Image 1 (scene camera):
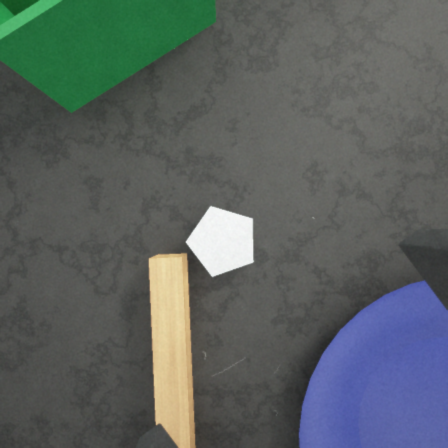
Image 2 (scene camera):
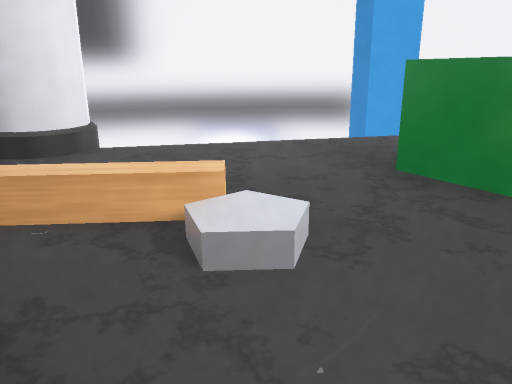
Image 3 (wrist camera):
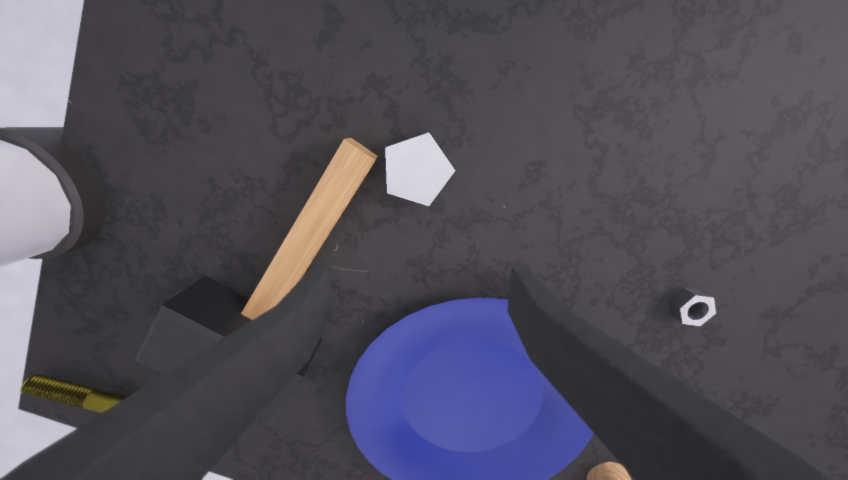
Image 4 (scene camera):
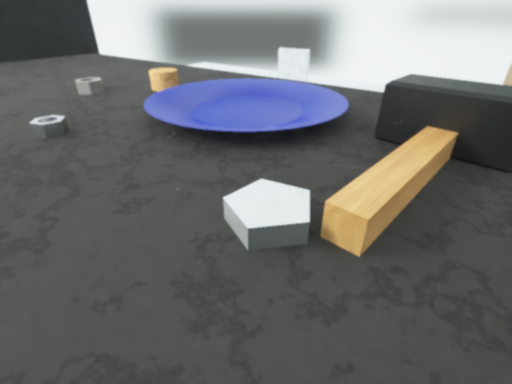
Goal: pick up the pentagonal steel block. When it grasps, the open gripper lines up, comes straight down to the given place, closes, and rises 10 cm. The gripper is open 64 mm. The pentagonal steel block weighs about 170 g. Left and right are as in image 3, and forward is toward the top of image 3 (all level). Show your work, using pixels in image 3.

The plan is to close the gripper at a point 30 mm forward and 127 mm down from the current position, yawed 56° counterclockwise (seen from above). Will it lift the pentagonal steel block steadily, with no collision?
Open fingertips: (395, 201) and (448, 123)
Their height above the table: 7 mm
Way in: clear.
The fingers overlap it by 7 mm from their tips.
Width at the pads: 48 mm
Once gripped, the pads press on it head-on.
Weight: about 170 g
Center of mass: (417, 169), 1 mm horizontally from the middle of where it's gripped
The pads can hold that.
Answer: Yes
